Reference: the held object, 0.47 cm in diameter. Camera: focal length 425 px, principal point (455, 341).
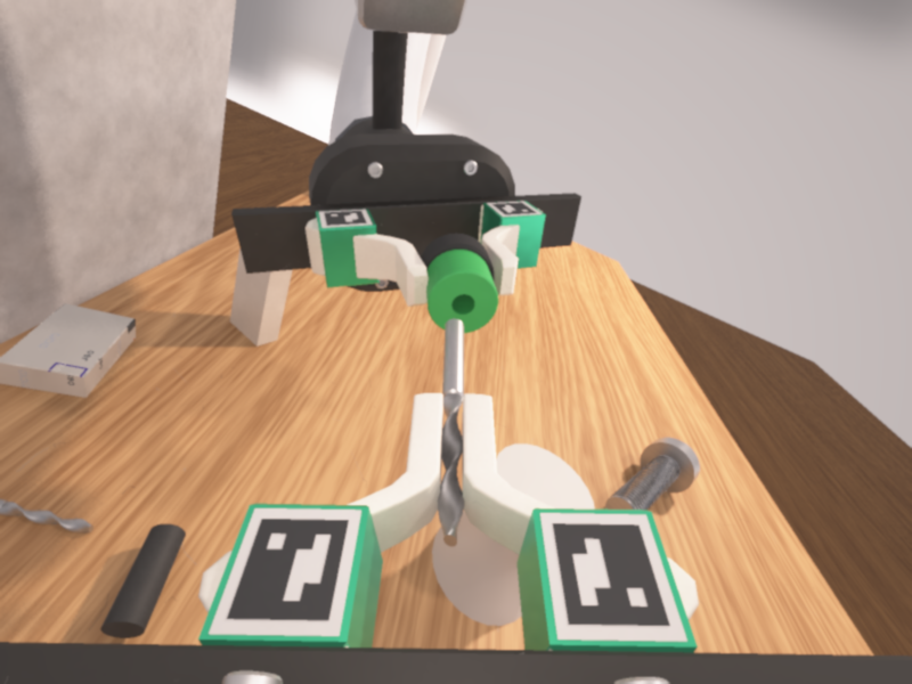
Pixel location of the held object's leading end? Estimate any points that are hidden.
(454, 324)
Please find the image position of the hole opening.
(463, 304)
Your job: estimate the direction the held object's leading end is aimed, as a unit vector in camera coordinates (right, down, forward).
[0.01, -0.68, 0.74]
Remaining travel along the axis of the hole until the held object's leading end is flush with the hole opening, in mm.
8 mm
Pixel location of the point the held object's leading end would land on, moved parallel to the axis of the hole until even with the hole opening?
(451, 308)
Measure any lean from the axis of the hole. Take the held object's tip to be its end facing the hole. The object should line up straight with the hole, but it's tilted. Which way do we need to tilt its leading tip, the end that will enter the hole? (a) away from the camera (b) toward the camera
a
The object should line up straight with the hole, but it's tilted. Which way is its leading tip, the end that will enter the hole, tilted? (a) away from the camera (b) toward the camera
b
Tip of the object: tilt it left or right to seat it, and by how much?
Left by 8°
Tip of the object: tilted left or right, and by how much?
Right by 8°
